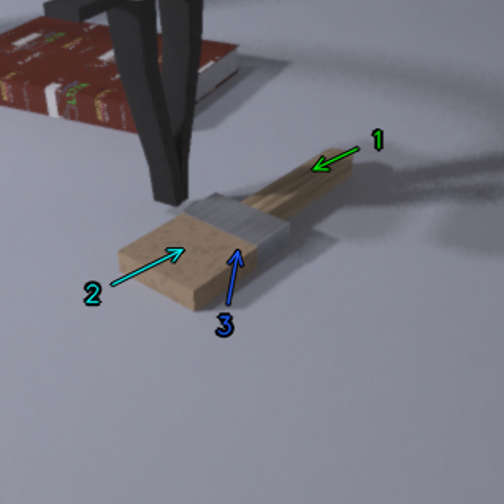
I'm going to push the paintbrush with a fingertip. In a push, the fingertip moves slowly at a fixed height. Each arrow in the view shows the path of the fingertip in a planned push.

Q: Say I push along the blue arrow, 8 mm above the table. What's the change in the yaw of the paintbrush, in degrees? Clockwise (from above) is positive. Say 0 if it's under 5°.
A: 10
